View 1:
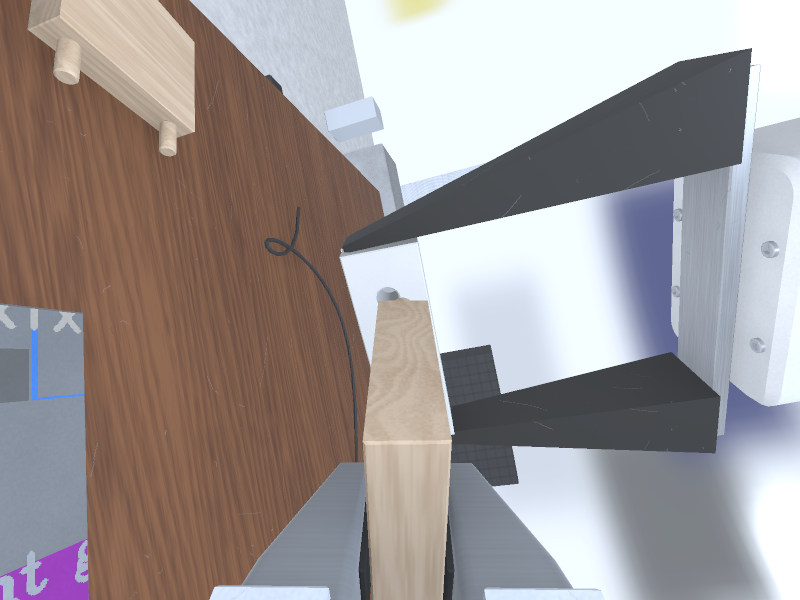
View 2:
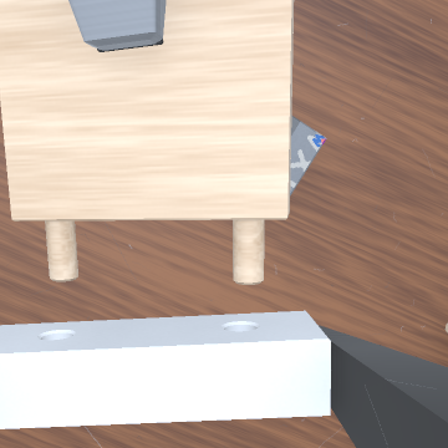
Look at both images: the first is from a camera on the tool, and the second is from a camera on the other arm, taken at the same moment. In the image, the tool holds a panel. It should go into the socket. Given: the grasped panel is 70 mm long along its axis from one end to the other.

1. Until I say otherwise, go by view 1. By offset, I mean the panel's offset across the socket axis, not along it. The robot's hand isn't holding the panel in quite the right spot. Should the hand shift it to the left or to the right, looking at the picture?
It should shift it to the left.
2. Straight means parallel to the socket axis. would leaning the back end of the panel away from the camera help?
yes
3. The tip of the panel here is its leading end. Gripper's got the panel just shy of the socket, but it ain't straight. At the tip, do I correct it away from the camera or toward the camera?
Toward
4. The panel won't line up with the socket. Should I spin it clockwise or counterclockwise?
Spin it 11° counterclockwise.
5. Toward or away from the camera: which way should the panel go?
Away from the camera
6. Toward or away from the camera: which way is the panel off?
Toward the camera
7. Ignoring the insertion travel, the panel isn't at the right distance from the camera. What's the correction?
Move it farther from the camera.
